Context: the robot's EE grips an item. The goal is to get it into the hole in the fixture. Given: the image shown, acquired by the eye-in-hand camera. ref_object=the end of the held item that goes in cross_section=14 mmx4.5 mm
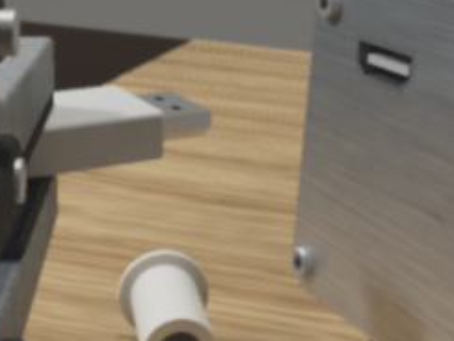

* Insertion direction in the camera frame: [0.92, -0.05, 0.40]
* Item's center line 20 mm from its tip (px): (73, 129)
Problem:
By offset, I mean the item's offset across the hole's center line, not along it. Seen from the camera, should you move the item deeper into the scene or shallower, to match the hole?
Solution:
Shallower
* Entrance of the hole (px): (383, 64)
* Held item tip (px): (191, 113)
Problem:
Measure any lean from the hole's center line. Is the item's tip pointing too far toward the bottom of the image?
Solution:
No
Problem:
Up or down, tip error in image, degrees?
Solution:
Up 5°
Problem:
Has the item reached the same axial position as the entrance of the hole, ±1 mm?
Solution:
No
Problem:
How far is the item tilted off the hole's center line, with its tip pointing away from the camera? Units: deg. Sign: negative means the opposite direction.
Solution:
2
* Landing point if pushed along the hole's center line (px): (335, 109)
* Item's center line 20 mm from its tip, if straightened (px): (71, 117)
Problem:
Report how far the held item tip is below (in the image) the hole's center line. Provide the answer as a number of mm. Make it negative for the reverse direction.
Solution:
7.0
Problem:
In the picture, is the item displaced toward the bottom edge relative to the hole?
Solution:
Yes
